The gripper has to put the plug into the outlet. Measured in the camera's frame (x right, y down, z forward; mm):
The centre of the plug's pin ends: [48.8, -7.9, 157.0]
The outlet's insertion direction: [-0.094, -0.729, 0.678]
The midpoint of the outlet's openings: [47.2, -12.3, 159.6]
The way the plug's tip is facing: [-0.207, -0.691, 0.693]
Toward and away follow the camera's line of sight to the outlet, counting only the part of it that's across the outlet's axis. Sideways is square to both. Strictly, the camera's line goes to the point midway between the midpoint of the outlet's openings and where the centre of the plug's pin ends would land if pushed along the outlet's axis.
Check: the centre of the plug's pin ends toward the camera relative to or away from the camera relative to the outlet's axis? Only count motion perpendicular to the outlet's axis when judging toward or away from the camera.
Away

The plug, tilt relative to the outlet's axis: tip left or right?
Left

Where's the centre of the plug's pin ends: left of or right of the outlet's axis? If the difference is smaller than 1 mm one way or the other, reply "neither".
neither
